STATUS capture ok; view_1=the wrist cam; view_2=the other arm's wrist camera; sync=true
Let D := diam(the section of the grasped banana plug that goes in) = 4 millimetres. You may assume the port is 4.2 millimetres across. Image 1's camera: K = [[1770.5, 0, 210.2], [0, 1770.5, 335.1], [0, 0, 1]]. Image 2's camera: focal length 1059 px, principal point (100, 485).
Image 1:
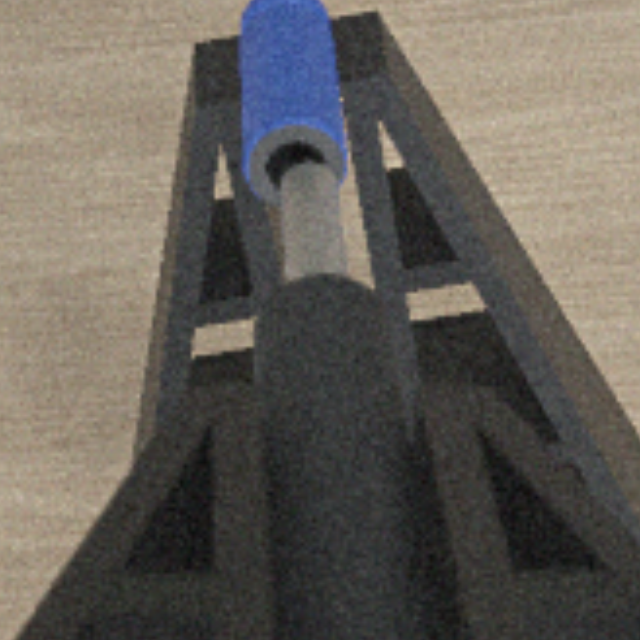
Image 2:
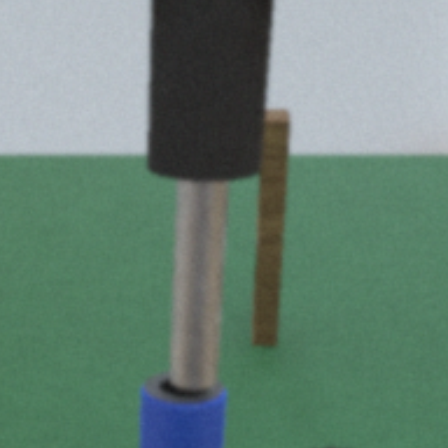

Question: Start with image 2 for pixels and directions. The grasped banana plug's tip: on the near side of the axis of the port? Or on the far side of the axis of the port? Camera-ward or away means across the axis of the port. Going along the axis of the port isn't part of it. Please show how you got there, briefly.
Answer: Image 2: tip at (193, 385), port at (183, 387)
Image 1: tip at (308, 183), port at (296, 167)
Let g be the gap along the axis, d the offset away from image 2's camera, and s the offset to the right in image 2
s ≈ 0.8 mm
In image 2 it looks 0.2 mm out along the axis: 0.91 g + 0.41 d = 0.2
In image 1 it looks 1.2 mm out along the axis: 0.5 g - 0.87 d - 0.01 s = 1.2
Solving: g = 0.7 mm, d = -1.0 mm
Final answer: near side
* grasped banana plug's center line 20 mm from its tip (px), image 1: (324, 350)
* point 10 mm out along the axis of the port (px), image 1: (302, 244)
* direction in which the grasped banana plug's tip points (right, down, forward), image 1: [0.00, -0.58, 0.82]
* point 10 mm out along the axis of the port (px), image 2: (188, 273)
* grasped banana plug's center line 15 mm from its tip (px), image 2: (201, 207)
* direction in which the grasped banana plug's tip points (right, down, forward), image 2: [0.00, 0.87, 0.50]
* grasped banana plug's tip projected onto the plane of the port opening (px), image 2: (192, 392)
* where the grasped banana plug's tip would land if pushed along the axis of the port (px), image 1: (308, 178)
